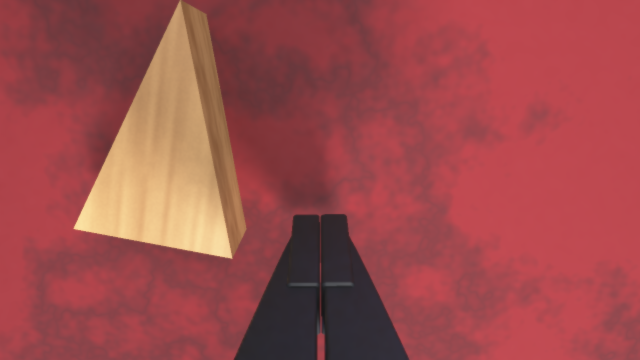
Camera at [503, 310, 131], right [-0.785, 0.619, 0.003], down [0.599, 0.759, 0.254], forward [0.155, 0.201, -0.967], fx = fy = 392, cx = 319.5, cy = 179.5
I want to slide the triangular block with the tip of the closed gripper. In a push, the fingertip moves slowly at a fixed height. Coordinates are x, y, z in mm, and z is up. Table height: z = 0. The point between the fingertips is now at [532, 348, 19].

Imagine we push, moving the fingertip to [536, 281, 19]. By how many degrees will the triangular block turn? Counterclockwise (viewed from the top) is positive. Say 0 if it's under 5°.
22

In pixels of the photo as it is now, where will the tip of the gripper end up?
[158, 66]

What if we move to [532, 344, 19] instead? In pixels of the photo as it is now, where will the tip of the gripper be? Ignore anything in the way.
[312, 229]
